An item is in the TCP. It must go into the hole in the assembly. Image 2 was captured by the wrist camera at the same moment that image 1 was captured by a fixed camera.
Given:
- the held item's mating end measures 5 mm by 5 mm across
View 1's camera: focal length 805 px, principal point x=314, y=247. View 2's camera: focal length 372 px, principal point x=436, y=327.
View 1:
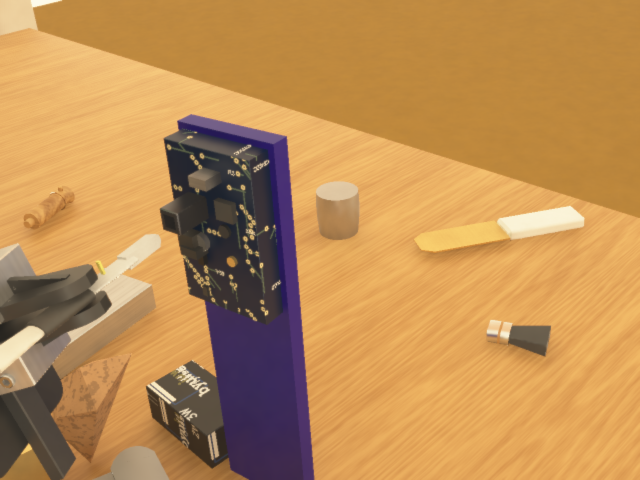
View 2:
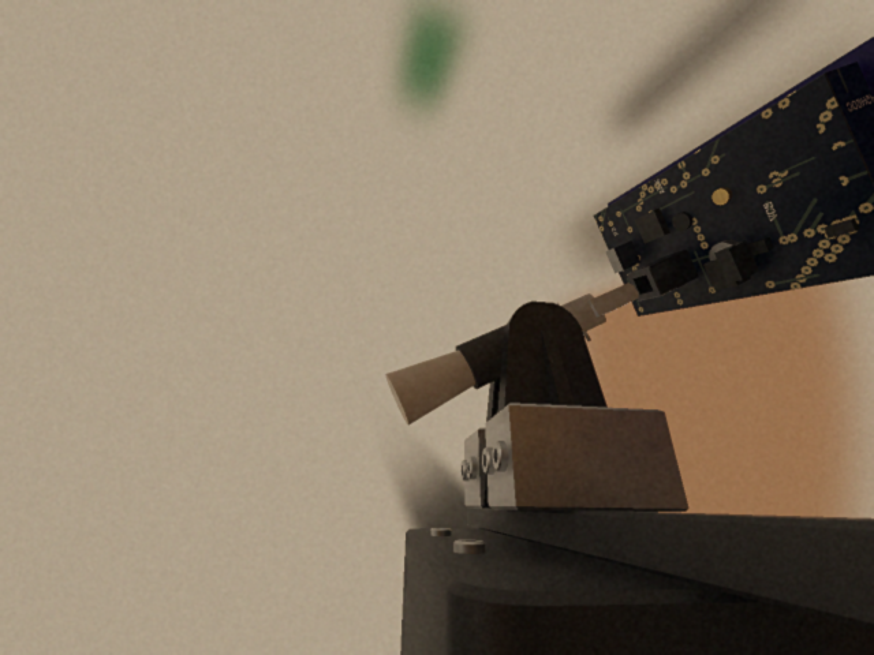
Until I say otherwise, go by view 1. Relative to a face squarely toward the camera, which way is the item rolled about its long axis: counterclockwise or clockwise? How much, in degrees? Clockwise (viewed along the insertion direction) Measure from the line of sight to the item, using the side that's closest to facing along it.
Can't tell exactly from this view: somewhere between 47° clockwise and 17° clockwise. A closer look or another angle would help.
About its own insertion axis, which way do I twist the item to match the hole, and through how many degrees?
Clockwise, through 12 degrees.
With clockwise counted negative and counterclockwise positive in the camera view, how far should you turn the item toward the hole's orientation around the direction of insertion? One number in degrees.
-12°
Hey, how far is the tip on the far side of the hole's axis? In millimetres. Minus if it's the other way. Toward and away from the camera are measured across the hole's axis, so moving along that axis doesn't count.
2
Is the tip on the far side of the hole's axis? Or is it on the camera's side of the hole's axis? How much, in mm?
2 mm to the far side
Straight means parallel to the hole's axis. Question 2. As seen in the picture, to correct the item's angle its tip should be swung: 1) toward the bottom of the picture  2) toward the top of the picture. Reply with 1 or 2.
1
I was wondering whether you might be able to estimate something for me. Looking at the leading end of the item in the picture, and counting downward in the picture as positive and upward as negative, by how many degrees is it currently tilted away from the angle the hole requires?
-5°
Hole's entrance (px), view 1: x=169, y=222
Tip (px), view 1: x=157, y=237
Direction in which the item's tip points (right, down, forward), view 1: [0.55, -0.53, 0.65]
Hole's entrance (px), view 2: x=643, y=284
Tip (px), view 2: x=632, y=291
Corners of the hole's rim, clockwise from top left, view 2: x=632, y=278, x=646, y=274, x=653, y=291, x=639, y=294
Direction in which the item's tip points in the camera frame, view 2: [0.87, -0.35, 0.34]
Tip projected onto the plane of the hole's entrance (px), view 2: x=650, y=282
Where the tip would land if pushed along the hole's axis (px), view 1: x=171, y=229
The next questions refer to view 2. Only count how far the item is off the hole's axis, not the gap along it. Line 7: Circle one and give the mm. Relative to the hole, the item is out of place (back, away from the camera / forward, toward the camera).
Forward, toward the camera, 3 mm
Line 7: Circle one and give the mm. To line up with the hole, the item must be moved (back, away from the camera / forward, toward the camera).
Back, away from the camera, 3 mm
